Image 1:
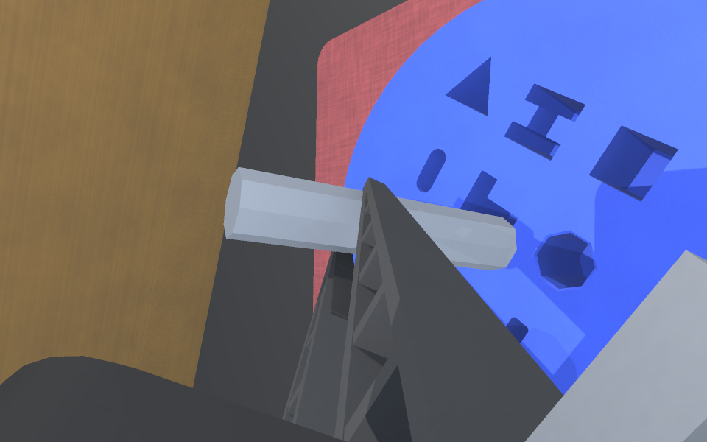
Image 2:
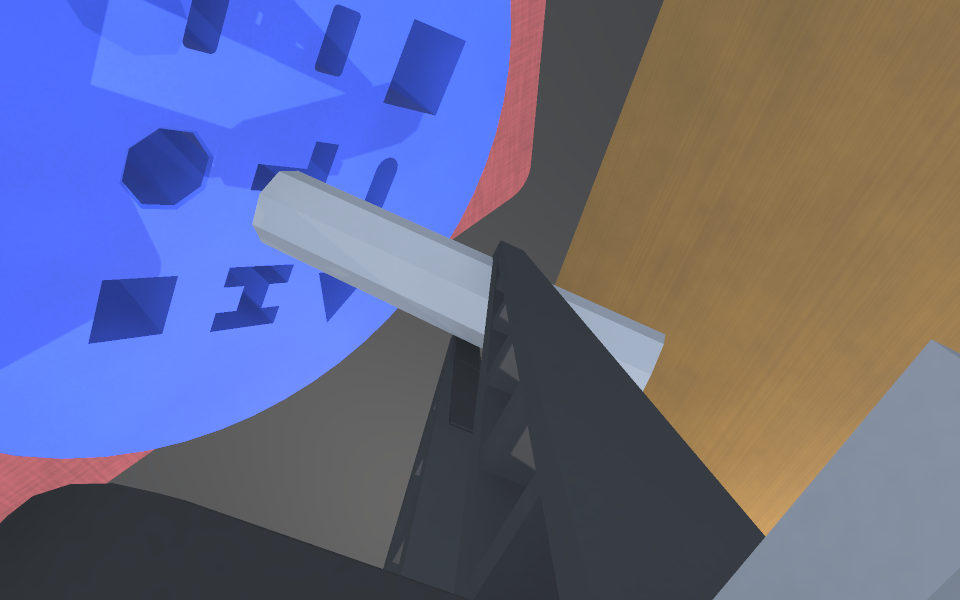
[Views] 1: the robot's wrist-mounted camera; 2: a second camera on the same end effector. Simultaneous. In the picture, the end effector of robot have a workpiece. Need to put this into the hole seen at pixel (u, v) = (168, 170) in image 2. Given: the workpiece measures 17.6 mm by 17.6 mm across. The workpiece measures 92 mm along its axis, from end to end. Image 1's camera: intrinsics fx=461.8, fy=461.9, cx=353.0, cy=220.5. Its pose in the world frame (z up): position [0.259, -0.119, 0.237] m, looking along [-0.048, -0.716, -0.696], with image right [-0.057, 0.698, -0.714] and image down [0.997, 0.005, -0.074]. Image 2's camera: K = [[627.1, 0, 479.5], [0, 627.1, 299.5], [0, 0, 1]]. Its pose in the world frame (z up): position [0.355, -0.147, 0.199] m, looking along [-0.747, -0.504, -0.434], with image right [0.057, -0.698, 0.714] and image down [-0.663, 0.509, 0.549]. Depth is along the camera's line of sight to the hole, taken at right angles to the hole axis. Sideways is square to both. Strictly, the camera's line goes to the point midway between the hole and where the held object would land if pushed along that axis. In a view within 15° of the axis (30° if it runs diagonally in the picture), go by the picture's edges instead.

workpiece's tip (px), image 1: (496, 244)
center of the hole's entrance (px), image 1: (563, 260)
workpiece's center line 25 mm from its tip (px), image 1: (438, 235)
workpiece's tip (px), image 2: (279, 206)
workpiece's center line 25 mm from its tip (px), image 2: (369, 248)
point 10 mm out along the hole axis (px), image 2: (190, 190)
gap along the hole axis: 22.9 mm
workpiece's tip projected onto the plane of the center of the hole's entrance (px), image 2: (227, 162)
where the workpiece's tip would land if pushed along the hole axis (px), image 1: (526, 246)

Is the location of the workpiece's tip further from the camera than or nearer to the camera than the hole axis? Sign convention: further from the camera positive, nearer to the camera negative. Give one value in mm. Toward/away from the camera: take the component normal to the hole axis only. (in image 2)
+10.2

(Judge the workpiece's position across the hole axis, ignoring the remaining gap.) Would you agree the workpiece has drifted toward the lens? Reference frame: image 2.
No

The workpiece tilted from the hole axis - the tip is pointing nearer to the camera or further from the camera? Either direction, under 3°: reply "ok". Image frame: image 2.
nearer

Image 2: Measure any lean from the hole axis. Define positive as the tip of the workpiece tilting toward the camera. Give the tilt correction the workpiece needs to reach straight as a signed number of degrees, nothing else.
-11.4

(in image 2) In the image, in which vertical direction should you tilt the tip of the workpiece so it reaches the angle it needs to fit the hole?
Up

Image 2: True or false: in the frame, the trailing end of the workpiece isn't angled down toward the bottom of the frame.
True
